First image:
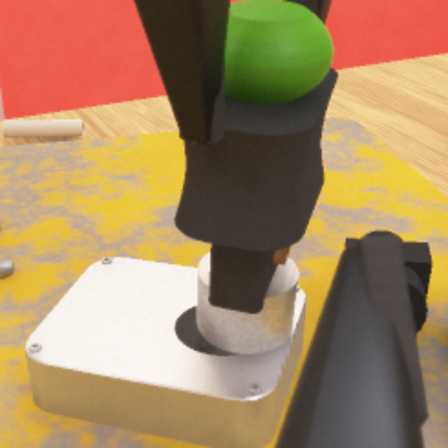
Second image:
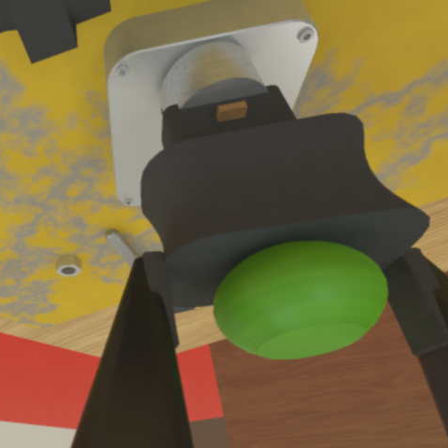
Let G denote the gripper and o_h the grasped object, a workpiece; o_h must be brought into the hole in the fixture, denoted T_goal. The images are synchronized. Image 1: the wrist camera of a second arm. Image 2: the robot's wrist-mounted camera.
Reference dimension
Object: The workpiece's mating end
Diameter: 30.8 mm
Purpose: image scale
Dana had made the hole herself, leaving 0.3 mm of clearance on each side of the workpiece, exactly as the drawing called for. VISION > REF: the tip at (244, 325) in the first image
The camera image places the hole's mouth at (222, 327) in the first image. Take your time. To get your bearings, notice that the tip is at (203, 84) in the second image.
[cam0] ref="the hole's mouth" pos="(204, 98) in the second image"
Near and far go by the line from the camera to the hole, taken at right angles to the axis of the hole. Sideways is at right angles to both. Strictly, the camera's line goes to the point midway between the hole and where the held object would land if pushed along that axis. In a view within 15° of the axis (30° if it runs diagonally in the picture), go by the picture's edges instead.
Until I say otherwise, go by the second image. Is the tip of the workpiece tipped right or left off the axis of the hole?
left

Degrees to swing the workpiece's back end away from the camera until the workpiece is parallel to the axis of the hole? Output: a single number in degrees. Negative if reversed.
2

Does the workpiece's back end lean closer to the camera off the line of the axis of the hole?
yes

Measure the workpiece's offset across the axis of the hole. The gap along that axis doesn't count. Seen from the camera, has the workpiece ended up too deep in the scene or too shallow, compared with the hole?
Too shallow

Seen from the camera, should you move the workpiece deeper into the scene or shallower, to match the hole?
Deeper
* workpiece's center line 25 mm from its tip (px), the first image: (248, 259)
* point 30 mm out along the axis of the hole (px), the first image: (223, 244)
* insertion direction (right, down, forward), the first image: [0.02, 0.85, 0.52]
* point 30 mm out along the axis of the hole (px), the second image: (221, 157)
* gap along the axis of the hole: 1.0 mm
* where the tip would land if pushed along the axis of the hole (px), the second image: (203, 82)
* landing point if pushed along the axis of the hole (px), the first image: (244, 328)
